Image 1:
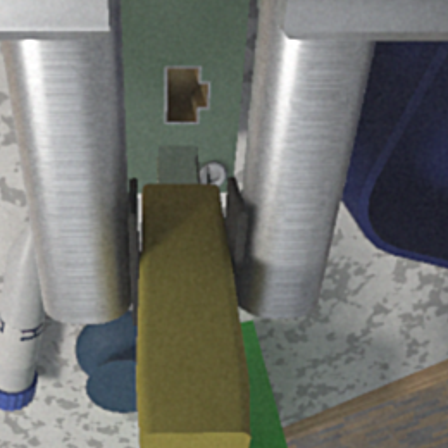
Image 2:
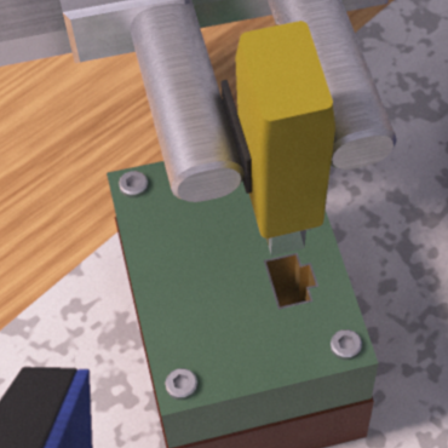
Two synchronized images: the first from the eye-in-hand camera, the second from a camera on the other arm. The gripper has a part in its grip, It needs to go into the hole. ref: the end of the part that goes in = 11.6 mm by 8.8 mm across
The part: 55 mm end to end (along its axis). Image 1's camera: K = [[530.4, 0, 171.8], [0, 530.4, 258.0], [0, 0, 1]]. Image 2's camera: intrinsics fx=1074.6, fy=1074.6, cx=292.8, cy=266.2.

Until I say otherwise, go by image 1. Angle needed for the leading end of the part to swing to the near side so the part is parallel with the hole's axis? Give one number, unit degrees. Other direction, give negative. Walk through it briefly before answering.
If it were straight, the part would be seen about 26° from end-on
It's seen about 34° from end-on
Its rear end leans 34 - 26 = 8° to the far side, so its leading end points to the near side
Final answer: -8

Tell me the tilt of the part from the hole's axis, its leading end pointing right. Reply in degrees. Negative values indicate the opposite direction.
+3

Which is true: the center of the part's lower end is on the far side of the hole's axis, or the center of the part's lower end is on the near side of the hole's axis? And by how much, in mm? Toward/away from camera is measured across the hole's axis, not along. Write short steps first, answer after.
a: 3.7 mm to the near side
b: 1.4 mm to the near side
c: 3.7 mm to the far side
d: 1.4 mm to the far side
Image 1: leading end at [176, 172], hole at [182, 95]
Image 2: leading end at [280, 225], hole at [287, 280]
Let g be the gap along the axis, d the offset away from image 1's camera, and s the offset to the right in image 1
s ≈ -3.9 mm
In image 1 it looks 12.6 mm out along the axis: 0.31 g + 0.95 d + 0.05 s = 12.6
In image 2 it looks 10.5 mm out along the axis: 0.5 g - 0.77 d + 0.4 s = 10.5
Solving: g = 29.9 mm, d = 3.7 mm
Final answer: c
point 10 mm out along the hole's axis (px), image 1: [185, 111]
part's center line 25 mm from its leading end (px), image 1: [181, 269]
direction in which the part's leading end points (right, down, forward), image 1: [-0.02, -0.68, 0.73]
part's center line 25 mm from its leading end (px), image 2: [282, 165]
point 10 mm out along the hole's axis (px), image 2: [288, 257]
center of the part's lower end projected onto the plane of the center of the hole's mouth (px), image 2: [279, 300]
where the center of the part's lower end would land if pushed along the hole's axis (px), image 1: [168, 115]
